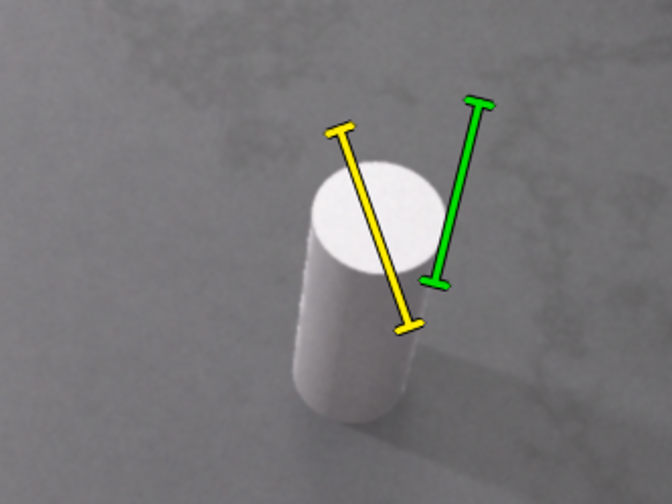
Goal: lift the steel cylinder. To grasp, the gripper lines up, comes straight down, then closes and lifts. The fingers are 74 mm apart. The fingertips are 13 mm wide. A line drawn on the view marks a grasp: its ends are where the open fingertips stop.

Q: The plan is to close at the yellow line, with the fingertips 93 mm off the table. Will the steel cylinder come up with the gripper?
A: Yes
